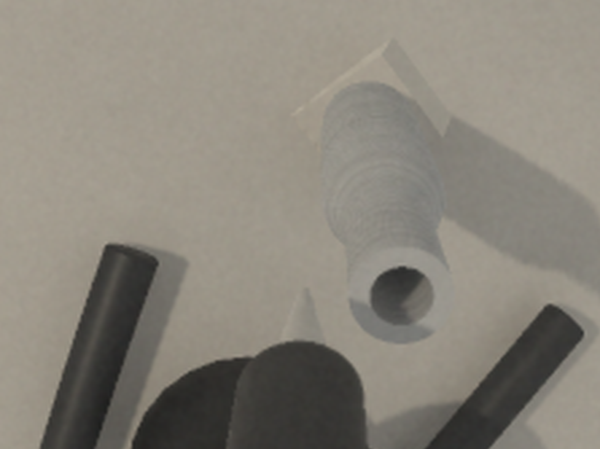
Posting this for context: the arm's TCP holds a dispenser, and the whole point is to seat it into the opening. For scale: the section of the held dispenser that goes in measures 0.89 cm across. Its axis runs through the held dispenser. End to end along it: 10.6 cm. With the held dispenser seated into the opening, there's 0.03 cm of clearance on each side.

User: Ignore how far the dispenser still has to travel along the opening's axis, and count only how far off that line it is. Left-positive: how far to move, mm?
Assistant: -14.1 mm

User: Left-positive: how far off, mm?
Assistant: 14.1 mm

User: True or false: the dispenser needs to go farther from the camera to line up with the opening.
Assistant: True

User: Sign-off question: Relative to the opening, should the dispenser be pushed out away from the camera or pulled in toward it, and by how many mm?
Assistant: Out away from the camera, 3.0 mm
